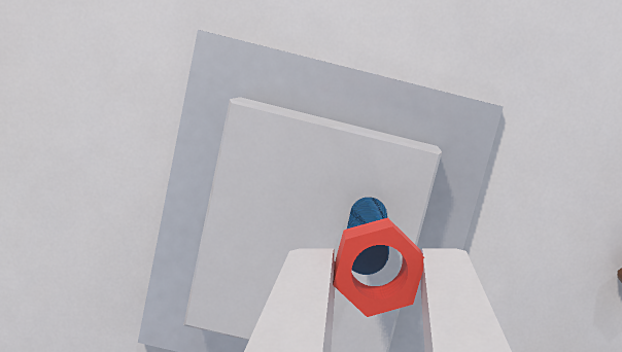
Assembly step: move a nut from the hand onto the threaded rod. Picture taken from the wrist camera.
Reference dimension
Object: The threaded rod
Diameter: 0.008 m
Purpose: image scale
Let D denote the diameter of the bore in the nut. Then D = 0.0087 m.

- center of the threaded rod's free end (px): (366, 253)
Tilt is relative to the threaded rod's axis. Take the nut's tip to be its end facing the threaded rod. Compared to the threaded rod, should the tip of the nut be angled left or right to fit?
Right.
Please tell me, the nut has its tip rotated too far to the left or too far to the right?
Too far to the left.
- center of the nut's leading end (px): (375, 260)
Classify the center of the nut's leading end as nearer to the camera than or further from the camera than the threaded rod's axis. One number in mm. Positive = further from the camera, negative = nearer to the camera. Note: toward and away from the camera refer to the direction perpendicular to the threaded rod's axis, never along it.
0
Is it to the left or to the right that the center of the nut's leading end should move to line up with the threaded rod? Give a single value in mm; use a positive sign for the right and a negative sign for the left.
-2
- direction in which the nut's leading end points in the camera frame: [-0.09, -0.19, 0.98]
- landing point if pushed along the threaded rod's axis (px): (375, 255)
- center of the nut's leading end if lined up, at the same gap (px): (365, 258)
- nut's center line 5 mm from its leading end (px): (378, 269)
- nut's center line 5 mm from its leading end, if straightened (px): (375, 269)
